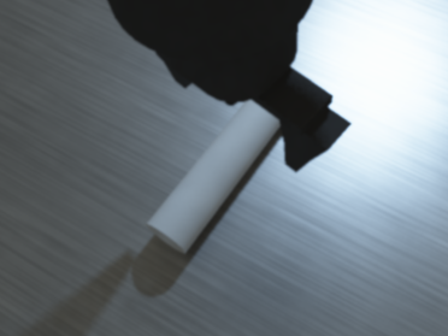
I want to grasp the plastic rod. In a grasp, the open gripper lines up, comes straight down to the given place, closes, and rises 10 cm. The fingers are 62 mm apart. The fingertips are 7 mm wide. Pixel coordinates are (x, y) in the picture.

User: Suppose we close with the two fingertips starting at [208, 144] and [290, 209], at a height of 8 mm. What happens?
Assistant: It's held firmly, and lifts cleanly.
